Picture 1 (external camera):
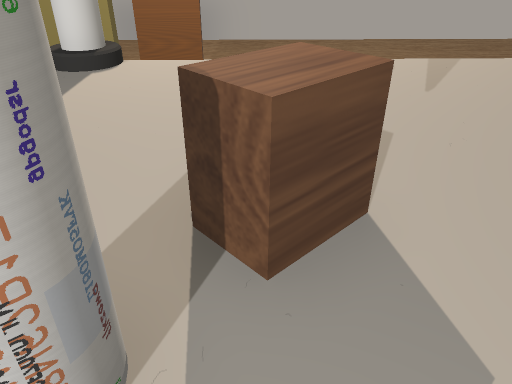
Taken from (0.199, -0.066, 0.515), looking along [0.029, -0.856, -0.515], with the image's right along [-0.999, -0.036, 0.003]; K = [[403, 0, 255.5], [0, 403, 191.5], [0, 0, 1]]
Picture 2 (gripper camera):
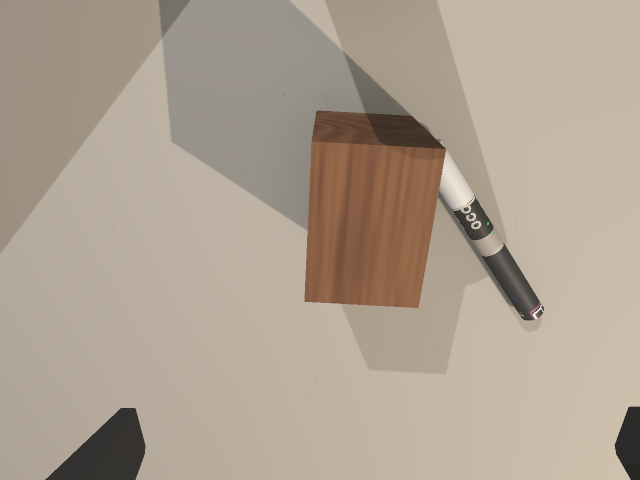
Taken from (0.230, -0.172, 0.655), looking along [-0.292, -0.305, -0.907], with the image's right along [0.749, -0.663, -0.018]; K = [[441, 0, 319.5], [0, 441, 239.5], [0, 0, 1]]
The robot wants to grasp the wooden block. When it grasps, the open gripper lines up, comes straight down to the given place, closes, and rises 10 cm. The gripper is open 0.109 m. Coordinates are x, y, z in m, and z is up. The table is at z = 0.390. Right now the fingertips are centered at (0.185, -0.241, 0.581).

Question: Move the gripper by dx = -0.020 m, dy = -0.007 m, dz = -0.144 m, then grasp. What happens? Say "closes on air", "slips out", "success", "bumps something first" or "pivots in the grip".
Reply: success

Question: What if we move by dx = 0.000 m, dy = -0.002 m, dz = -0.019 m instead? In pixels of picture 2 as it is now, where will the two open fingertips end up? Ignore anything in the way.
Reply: (174, 376) and (582, 374)

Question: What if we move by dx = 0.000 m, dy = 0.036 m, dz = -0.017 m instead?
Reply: (49, 286) and (506, 281)

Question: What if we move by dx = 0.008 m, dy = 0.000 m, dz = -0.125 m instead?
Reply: (251, 209) and (479, 206)

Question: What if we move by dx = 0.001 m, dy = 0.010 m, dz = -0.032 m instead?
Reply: (157, 315) and (540, 312)
